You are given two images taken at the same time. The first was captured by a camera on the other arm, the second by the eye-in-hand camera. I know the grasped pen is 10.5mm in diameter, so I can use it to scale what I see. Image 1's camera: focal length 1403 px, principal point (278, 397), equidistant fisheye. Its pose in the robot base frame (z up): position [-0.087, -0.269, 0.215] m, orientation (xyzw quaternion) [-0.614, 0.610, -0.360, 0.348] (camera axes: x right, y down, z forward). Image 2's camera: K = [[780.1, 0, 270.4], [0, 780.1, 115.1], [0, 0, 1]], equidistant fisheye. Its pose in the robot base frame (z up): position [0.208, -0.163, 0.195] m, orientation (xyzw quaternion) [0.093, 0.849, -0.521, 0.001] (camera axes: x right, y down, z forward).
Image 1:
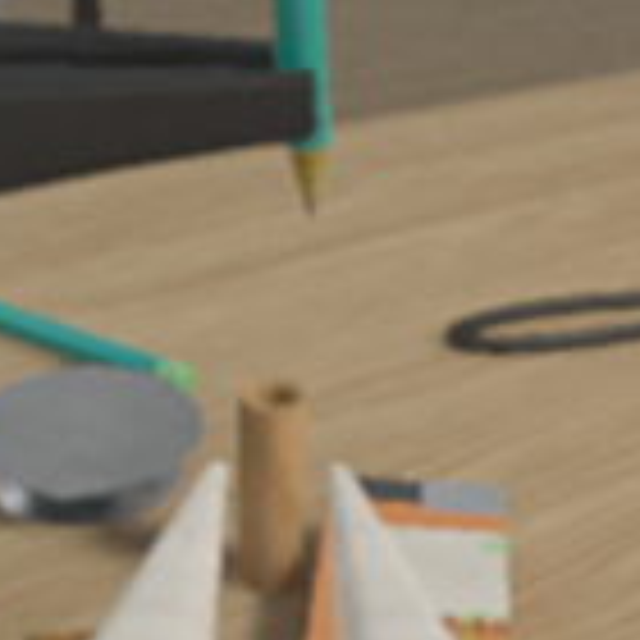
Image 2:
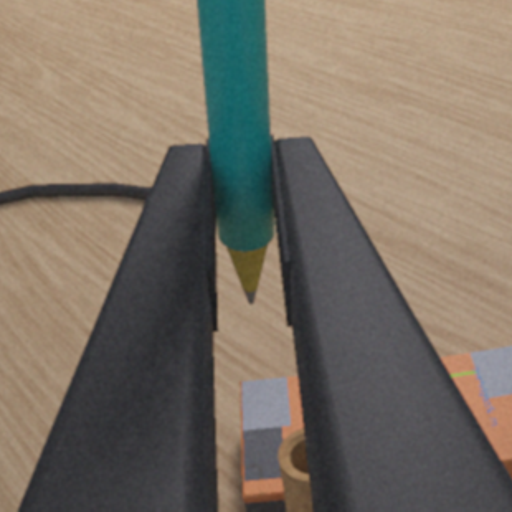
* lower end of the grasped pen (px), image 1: (311, 217)
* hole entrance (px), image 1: (272, 393)
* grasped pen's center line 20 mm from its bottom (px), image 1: (305, 134)
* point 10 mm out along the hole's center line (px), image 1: (273, 355)
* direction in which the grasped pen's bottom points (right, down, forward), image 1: [0.07, 0.84, 0.54]
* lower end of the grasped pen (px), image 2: (251, 303)
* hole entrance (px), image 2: (313, 452)
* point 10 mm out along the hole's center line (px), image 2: (310, 425)
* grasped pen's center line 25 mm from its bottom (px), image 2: (244, 204)
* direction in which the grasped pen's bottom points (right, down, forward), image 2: [0.03, 0.85, 0.53]
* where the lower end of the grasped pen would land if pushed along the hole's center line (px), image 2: (271, 433)
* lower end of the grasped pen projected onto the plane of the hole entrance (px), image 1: (306, 376)

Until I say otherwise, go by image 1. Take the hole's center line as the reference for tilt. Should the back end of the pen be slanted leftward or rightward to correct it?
It should be slanted rightward.

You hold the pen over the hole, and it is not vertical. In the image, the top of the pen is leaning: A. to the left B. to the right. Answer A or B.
A

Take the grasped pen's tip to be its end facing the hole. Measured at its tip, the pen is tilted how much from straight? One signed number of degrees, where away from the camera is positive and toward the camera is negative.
+3°

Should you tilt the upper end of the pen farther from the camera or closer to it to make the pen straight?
farther

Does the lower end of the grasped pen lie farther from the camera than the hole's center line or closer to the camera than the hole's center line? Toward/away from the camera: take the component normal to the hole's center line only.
farther

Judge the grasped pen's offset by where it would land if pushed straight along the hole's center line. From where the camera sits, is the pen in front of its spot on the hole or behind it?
behind
